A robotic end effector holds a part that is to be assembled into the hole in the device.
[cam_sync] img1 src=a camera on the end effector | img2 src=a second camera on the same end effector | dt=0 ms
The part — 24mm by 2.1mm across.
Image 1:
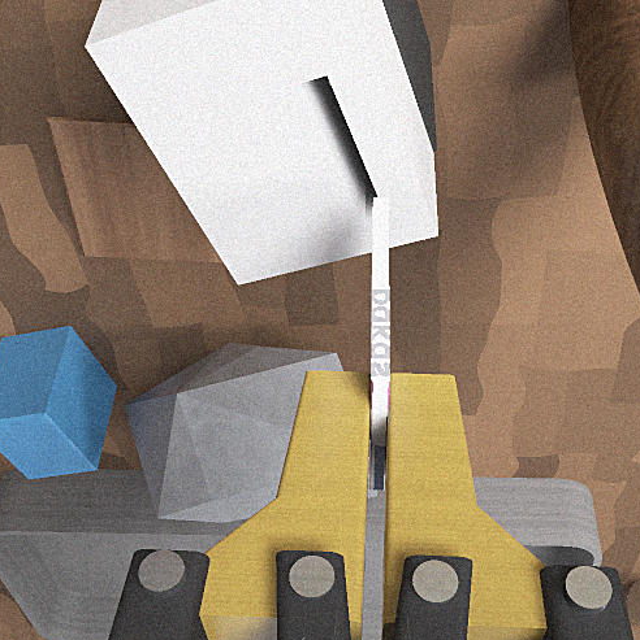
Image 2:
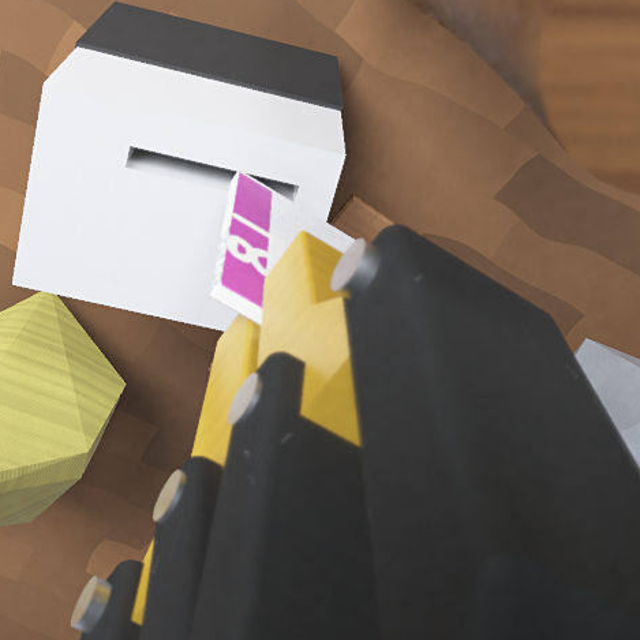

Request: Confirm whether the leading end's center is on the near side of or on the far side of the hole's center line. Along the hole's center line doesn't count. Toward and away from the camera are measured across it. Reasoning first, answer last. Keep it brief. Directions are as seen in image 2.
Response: Image 2: leading end at (306, 218), hole at (212, 176)
Image 1: leading end at (379, 260), hole at (347, 156)
Let g be the gap along the axis, d the offset away from image 2's camera, and s the offset to the right in image 2
s ≈ 14.2 mm
In image 2 it looks 2.6 mm out along the axis: 0.4 g + 0.91 d - 0.12 s = 2.6
In image 1 it looks 14.6 mm out along the axis: 0.6 g + 0.38 d + 0.7 s = 14.6
Solving: g = 6.6 mm, d = 1.8 mm
=> Far side

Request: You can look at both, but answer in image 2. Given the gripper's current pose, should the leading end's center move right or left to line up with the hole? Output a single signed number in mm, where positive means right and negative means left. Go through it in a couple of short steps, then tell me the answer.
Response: Leading end at (306, 218), hole at (212, 176)
Gap along the axis ≈ 6.5 mm
Pushed straight in, it lands at (306, 199)
Its miss has a component of 96.2 px right
Scale that way ≈ 6.75 px/mm
Offset = 96.2 / 6.75 = 14.3 mm
=> -14.3

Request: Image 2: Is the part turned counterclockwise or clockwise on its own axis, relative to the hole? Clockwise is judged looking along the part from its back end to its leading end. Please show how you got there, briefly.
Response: Across its leading end, its midline runs from (235, 175) to (375, 259)
Matched to the hole, that would run from (224, 199) to (387, 236)
So it's rolled about 19° clockwise
=> Clockwise

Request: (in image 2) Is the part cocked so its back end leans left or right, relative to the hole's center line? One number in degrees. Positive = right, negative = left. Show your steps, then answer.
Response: Leading end at (306, 218)
10 mm back along its center line: (307, 250)
If it were straight, that would be at (306, 250)
The difference has a component of 0.3 px right
At about 7.56 px/mm, that's 0.3 / 7.56 = 0.0 mm
Its back end leans asin(0.0 / 10) = 0° that way
=> 0
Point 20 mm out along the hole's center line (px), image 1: (344, 256)
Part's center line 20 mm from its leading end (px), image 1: (378, 366)
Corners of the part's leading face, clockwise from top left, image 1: (373, 196), (388, 196), (384, 316), (370, 316)
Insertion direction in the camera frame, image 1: [0.02, -0.79, 0.62]
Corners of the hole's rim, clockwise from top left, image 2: (129, 145), (299, 185), (293, 206), (125, 167)
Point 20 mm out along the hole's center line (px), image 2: (197, 237)
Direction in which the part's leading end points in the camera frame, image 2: [0.00, -0.37, 0.93]
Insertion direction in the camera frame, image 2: [0.00, -0.37, 0.93]
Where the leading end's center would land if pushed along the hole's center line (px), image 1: (379, 231)

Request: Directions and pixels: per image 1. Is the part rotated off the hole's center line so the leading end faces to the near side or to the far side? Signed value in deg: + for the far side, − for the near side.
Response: 0

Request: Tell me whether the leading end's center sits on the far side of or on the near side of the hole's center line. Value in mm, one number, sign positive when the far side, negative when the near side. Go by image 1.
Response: +13.6
